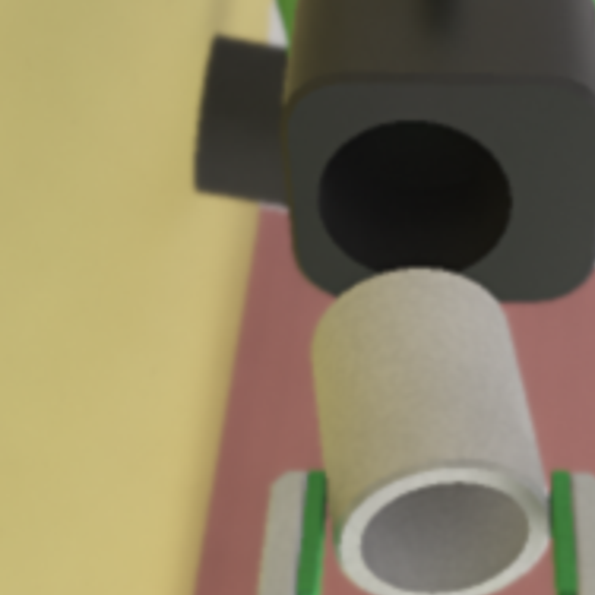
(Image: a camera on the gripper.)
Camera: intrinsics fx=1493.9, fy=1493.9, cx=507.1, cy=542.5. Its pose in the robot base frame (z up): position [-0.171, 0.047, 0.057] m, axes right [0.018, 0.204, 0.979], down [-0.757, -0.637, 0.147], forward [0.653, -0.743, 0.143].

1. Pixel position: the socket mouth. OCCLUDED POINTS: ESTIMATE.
(415, 204)

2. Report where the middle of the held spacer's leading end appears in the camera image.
(411, 347)

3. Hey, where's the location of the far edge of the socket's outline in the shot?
(412, 279)

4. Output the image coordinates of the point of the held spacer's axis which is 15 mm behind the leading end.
(430, 453)

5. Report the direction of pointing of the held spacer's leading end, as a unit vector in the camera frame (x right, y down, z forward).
[-0.16, -0.75, 0.64]

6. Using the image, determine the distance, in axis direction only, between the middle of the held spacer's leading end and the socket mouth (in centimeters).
2.63 cm

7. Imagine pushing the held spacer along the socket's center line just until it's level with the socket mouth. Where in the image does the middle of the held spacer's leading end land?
(415, 189)

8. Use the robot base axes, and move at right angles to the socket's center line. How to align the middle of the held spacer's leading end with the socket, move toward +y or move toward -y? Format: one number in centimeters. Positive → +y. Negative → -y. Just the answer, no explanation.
-0.20

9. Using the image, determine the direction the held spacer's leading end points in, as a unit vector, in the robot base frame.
[0.98, -0.02, -0.18]

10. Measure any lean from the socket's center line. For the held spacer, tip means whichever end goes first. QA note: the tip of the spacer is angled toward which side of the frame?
Left

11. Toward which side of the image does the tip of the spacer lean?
Left

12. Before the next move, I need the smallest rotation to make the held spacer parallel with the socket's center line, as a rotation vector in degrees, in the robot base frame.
[0, -8, 1]

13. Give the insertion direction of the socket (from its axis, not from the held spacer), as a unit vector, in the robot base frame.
[1.00, 0.00, -0.04]

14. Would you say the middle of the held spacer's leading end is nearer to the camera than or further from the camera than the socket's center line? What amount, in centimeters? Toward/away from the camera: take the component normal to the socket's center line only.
Nearer, 0.20 cm

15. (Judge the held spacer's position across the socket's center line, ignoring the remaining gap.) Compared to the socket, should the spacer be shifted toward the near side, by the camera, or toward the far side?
Toward the far side, 2.0 mm.

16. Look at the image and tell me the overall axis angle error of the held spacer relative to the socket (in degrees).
7.9°
